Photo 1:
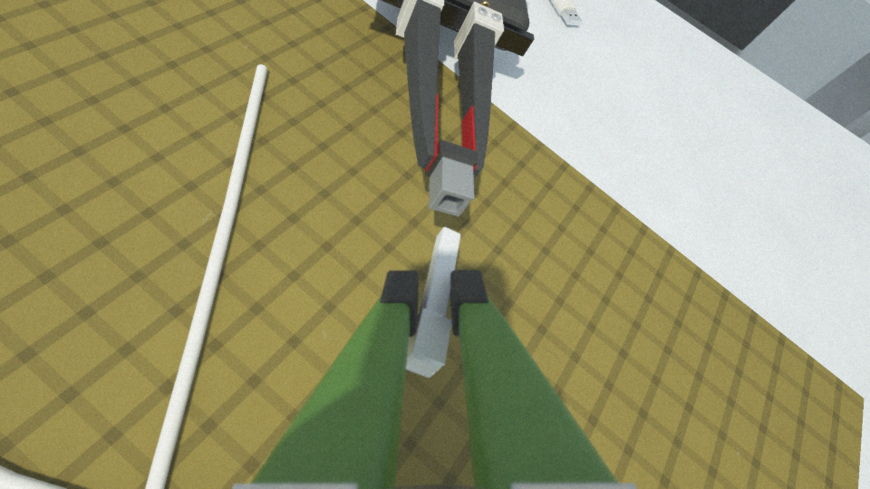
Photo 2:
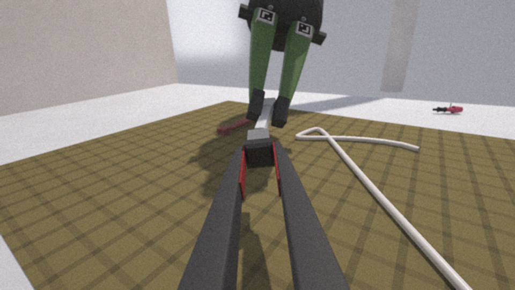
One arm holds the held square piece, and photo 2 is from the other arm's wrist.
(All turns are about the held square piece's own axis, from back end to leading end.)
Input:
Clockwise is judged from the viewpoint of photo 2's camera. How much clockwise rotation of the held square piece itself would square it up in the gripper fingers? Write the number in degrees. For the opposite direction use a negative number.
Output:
25
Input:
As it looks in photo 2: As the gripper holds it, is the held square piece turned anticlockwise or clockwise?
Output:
Anticlockwise
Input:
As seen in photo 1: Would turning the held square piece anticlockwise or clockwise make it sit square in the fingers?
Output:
Anticlockwise
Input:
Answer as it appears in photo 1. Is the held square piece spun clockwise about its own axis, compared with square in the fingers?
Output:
Yes
